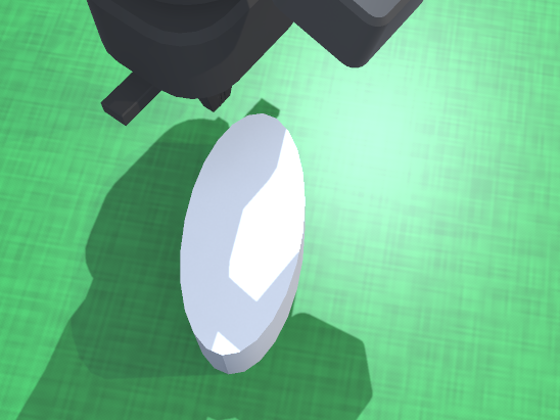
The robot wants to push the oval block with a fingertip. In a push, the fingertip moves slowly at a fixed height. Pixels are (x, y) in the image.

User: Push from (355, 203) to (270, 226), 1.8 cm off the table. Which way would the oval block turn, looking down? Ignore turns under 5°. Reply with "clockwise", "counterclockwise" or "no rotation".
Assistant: no rotation
